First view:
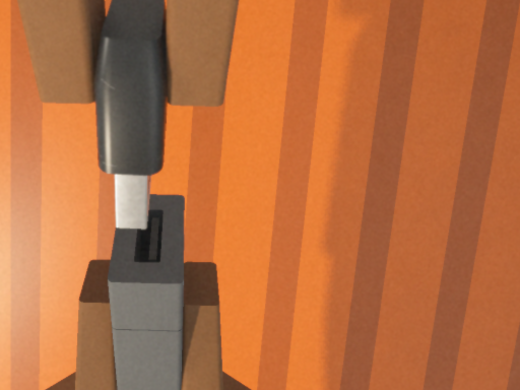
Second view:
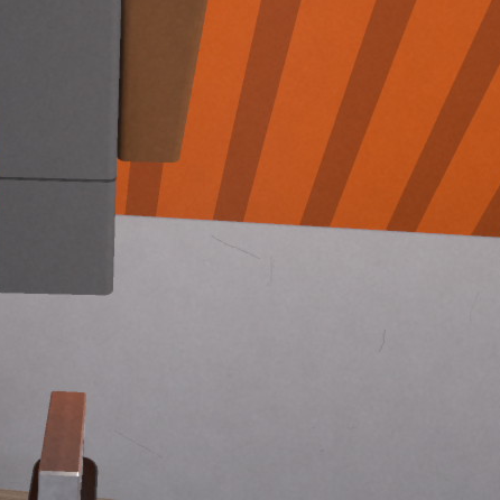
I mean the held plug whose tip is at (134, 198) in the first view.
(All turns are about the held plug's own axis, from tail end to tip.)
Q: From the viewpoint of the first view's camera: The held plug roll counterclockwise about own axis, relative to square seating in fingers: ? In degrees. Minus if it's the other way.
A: 0
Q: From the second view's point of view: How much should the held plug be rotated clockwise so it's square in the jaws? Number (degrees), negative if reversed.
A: 0
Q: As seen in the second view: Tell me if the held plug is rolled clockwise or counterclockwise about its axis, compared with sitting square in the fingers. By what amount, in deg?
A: 0°
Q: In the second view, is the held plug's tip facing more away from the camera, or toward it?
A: Toward
